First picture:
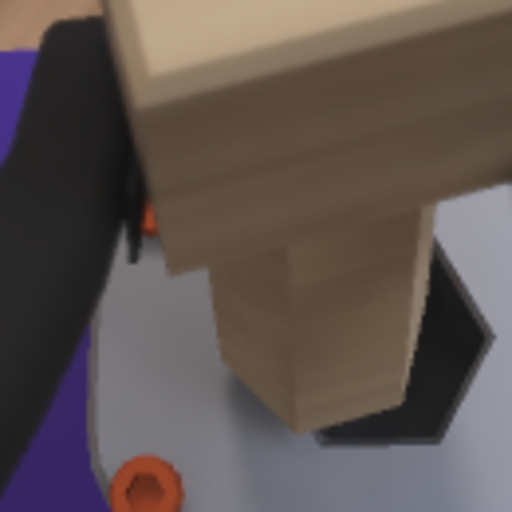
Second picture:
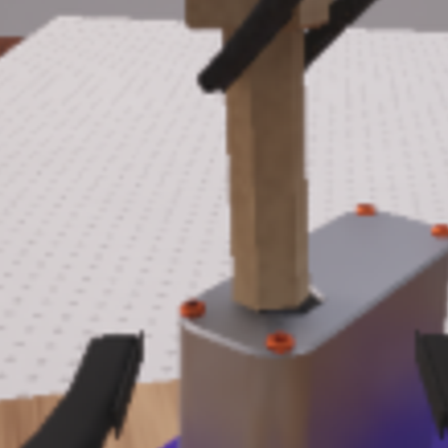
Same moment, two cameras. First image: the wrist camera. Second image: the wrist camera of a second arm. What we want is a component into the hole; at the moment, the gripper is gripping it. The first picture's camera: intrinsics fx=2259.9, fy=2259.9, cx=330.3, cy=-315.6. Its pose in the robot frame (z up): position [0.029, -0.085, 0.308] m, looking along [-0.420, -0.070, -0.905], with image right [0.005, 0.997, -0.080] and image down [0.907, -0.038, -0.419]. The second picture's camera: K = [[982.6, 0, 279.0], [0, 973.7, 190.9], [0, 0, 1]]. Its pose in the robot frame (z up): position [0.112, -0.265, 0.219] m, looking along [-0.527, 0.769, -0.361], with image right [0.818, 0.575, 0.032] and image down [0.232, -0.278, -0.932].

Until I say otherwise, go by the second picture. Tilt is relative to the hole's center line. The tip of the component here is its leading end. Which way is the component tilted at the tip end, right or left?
Right

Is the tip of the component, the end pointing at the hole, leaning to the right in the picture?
Yes

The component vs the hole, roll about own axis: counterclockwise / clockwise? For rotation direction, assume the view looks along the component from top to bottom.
Counterclockwise

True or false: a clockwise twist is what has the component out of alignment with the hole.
False

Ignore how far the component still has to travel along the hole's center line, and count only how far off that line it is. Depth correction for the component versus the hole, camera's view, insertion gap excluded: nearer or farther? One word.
farther

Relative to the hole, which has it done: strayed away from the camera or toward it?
toward

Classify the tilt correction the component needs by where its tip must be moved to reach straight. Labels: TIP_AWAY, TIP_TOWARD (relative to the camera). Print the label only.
TIP_AWAY

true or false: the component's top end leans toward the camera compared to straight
false

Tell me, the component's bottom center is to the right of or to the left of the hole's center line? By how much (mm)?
3.0 mm left

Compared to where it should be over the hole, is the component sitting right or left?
left
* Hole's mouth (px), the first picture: (377, 338)
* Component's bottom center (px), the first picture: (323, 329)
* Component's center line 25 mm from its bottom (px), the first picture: (323, 230)
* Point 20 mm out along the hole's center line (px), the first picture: (361, 297)
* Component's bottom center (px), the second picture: (271, 297)
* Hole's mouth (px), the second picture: (284, 297)
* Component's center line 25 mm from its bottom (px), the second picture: (268, 191)
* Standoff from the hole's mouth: 1.4 mm
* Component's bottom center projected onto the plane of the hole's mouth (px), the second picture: (271, 303)
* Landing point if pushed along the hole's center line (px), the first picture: (325, 332)
